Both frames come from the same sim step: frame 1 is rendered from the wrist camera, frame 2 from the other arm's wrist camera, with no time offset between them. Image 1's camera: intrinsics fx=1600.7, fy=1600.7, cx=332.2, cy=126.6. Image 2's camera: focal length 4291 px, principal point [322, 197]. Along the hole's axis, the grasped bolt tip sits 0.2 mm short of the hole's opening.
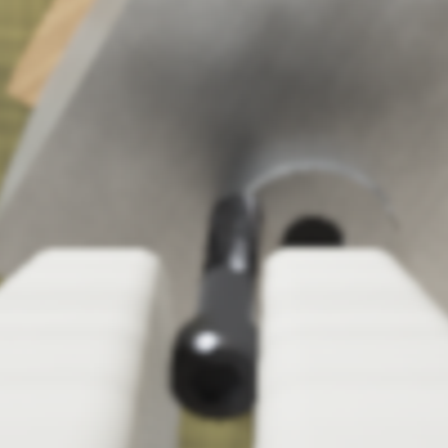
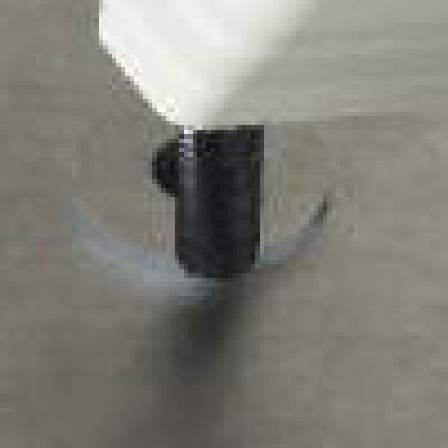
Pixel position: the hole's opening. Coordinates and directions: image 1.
[313, 243]
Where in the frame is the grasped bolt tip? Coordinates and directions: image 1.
[236, 216]
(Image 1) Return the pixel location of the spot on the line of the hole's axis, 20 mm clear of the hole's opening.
[309, 400]
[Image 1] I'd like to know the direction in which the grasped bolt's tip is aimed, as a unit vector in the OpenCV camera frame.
[0.00, -0.42, 0.91]
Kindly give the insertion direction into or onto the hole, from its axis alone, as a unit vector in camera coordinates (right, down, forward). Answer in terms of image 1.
[0.00, -0.42, 0.91]
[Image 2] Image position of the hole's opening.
[201, 168]
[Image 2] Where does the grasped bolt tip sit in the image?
[216, 255]
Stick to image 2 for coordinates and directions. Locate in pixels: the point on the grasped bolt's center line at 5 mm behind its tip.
[219, 178]
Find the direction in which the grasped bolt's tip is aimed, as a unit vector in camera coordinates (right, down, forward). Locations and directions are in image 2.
[-0.04, 0.72, 0.70]
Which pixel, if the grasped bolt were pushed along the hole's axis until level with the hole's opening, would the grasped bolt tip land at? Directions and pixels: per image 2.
[216, 257]
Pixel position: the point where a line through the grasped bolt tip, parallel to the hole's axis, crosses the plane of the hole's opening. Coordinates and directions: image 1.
[236, 215]
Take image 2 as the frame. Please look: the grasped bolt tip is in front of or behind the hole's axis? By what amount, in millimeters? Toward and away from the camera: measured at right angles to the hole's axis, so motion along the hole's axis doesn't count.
5.9 mm in front
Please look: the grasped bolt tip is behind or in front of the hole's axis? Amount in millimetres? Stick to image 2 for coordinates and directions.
5.9 mm in front
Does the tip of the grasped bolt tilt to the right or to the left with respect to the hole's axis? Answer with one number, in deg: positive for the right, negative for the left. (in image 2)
0
